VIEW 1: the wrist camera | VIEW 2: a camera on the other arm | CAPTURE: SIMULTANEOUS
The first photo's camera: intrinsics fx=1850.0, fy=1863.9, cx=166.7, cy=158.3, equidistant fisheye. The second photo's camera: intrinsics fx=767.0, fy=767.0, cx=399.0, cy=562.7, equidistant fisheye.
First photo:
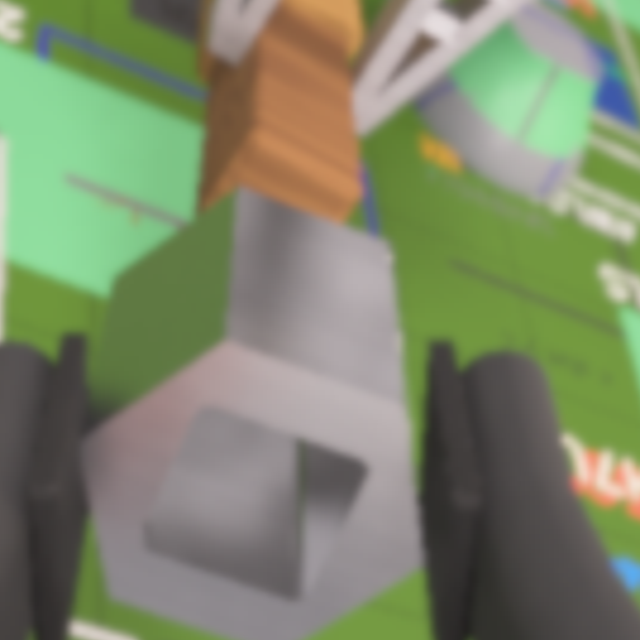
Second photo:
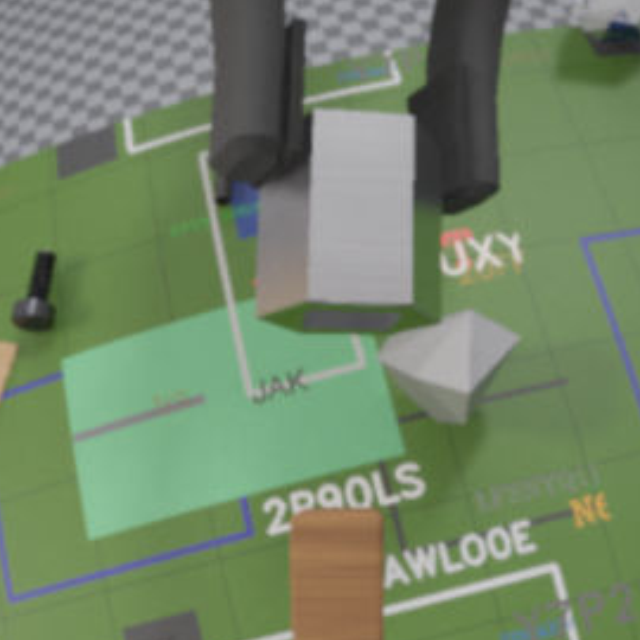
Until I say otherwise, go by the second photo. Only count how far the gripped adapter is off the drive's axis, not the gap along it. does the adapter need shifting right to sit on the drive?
no

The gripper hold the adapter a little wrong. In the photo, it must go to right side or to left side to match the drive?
Left side
